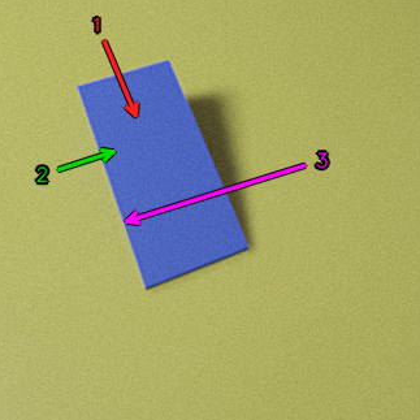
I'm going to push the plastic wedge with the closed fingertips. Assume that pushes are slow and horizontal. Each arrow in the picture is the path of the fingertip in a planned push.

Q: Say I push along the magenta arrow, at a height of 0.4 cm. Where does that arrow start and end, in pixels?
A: From [304, 165] to [127, 221]

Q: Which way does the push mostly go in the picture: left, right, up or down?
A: left

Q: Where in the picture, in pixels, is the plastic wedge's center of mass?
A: [151, 149]

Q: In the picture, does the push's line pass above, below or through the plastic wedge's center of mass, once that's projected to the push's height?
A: Below it

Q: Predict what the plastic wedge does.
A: It slides, and turns clockwise by about 50° (seen from above).
